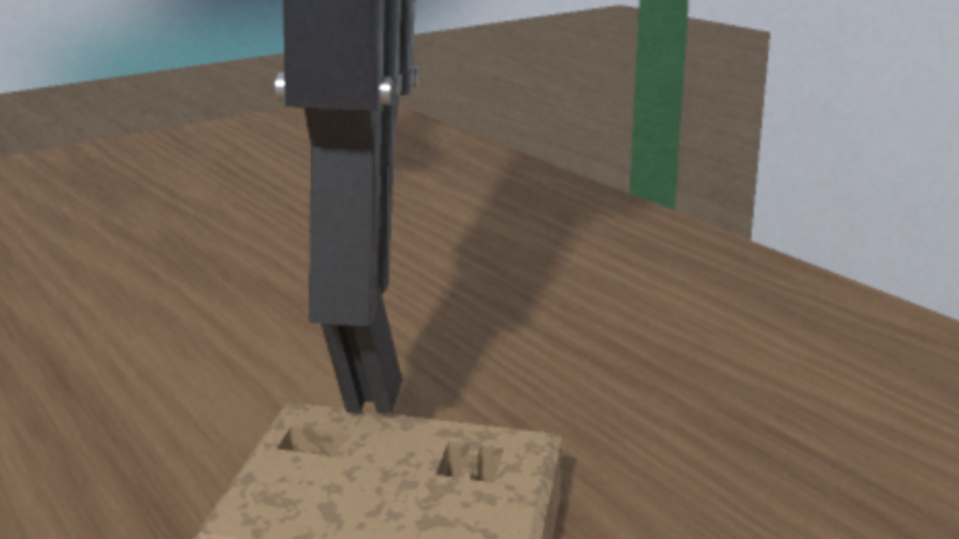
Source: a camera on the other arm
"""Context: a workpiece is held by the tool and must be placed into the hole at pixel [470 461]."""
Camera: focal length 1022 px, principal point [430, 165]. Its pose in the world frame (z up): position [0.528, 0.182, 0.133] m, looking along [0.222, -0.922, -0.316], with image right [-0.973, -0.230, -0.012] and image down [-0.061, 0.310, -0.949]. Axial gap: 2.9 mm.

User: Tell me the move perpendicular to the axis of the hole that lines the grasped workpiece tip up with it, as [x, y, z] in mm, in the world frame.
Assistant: [-23.4, 14.4, 0.0]
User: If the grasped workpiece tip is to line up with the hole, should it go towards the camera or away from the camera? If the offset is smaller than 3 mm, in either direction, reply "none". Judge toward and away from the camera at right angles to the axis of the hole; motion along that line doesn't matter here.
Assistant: Towards
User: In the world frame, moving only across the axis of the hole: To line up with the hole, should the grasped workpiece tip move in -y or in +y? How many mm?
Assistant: +y, 14 mm
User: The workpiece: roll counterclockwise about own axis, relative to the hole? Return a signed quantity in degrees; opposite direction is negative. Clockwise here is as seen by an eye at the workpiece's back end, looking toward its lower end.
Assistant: 1
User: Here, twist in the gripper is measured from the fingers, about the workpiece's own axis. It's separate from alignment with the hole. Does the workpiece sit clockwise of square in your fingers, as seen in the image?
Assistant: Yes
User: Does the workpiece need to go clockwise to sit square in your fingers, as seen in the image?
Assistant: No
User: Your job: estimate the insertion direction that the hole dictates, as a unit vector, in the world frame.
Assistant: [0.00, 0.00, -1.00]
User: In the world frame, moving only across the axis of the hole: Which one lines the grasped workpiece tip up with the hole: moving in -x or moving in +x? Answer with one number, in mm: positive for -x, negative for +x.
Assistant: 23
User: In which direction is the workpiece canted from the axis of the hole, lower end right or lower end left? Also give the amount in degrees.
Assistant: Right, 9 degrees
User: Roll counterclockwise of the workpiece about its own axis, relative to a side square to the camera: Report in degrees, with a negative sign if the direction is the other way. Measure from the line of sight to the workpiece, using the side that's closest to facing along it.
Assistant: -24
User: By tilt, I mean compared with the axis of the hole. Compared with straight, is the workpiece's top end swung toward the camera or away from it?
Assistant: The top end is swung toward the camera.
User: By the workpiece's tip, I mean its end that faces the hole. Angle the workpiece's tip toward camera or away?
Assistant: toward
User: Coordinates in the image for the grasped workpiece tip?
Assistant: [374, 396]
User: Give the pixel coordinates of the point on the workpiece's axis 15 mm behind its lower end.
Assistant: [360, 341]
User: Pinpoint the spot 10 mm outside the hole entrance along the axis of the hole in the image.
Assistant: [470, 416]
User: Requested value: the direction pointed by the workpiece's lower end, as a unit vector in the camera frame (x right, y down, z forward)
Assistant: [0.17, 0.85, 0.50]
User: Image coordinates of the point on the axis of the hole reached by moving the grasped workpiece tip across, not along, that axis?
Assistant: [470, 448]
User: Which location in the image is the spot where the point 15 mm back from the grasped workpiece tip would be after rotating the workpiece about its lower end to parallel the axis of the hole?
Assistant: [372, 332]
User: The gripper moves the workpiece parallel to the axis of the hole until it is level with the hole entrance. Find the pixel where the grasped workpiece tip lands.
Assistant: [375, 408]
